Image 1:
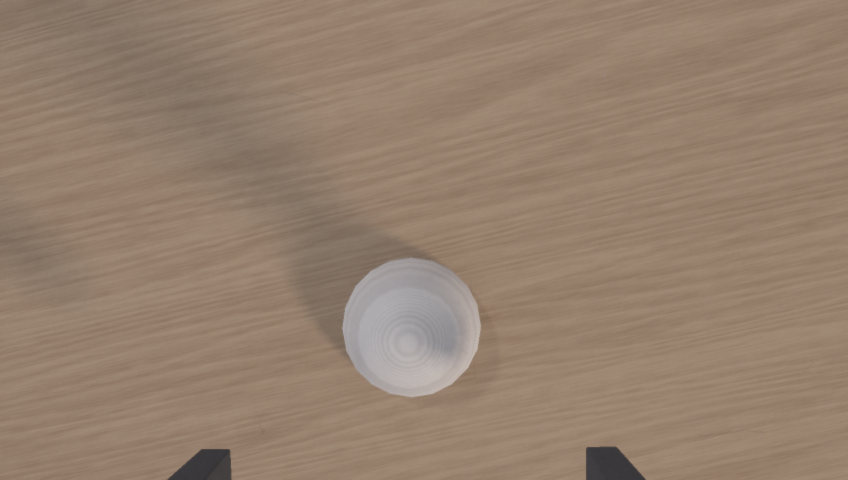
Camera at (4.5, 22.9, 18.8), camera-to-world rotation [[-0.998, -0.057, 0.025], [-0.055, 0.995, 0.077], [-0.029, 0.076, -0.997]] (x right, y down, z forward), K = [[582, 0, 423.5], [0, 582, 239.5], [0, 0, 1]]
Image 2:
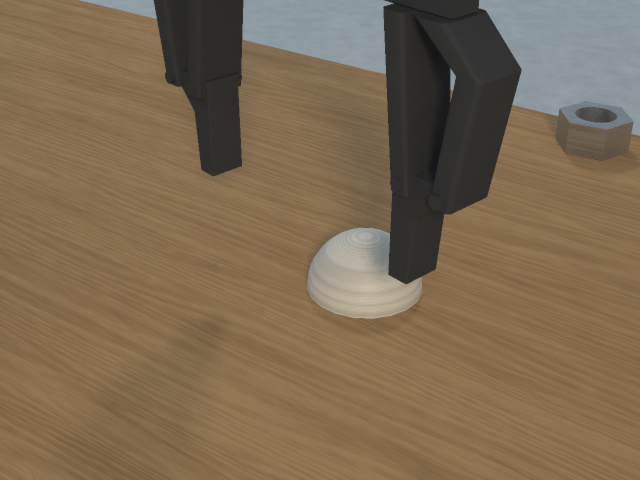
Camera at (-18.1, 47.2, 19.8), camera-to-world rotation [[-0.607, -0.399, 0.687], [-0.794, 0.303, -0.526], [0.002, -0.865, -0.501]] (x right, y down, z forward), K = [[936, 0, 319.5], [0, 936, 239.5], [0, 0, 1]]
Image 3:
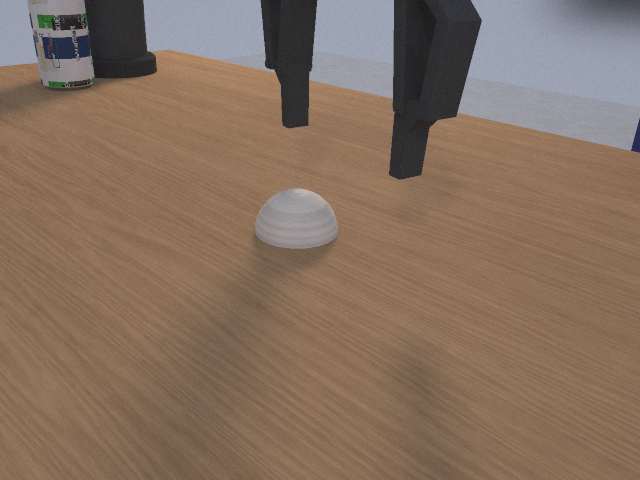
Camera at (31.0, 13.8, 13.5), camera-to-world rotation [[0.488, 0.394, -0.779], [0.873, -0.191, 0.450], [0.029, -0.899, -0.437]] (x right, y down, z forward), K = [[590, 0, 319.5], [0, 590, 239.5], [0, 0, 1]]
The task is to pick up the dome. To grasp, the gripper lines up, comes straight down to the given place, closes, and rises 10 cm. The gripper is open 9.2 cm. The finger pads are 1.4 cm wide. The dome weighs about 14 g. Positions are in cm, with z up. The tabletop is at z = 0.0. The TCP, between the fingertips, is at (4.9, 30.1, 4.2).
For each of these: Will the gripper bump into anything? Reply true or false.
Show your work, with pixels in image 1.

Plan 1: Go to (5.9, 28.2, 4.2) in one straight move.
Path of the gripper's tip: (407, 474) to (373, 402)
Height above the table: 4.2 cm to 4.2 cm
Nothing is in the way.
Answer: false
